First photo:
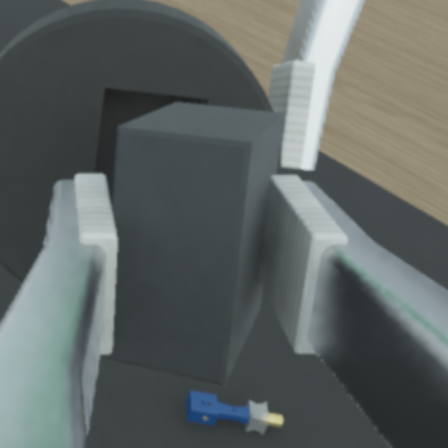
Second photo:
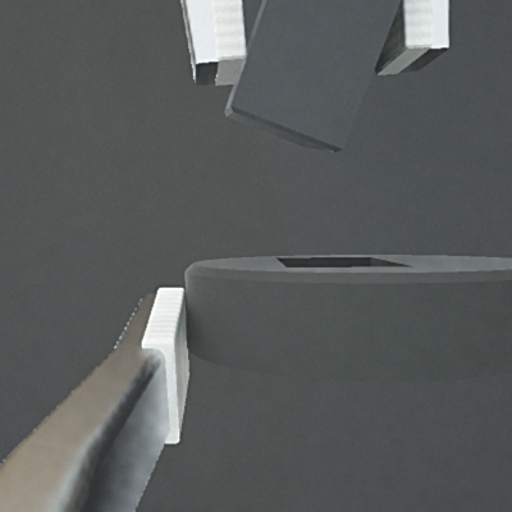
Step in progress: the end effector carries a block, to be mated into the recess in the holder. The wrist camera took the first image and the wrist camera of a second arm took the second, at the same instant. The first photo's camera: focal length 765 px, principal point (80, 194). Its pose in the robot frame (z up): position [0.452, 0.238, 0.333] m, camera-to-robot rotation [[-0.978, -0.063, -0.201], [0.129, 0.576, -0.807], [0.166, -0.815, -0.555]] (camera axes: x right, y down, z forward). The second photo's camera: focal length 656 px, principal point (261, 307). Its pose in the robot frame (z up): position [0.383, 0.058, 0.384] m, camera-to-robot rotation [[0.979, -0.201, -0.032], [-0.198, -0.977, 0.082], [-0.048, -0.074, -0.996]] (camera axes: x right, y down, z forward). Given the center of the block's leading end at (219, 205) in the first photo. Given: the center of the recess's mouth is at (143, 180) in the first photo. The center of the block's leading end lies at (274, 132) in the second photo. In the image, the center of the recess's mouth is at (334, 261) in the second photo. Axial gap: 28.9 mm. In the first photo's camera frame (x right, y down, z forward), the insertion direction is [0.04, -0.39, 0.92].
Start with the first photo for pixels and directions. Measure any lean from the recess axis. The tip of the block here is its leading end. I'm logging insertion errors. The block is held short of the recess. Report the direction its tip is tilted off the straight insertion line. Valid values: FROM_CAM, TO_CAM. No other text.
FROM_CAM

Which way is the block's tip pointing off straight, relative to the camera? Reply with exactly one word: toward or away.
away

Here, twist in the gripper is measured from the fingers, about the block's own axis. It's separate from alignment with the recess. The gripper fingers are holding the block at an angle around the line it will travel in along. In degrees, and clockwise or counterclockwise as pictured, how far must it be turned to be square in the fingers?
2 degrees, counterclockwise

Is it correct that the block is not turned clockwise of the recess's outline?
Yes

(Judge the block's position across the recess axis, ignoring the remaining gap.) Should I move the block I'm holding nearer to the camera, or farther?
I should move it farther.

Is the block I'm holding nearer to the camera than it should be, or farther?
It's nearer than it should be.

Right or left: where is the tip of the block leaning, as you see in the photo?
right

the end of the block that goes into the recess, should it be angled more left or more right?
left
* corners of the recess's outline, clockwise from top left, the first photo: (104, 87), (208, 99), (179, 264), (84, 254)
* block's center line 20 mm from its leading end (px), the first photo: (198, 228)
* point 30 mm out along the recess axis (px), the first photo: (149, 230)
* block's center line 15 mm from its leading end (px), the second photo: (298, 64)
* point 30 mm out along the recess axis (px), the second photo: (335, 131)
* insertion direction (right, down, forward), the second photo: [0.01, 0.99, 0.12]
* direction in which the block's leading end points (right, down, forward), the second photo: [-0.35, 0.91, 0.21]
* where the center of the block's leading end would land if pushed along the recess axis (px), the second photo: (275, 263)
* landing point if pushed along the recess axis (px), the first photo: (204, 159)
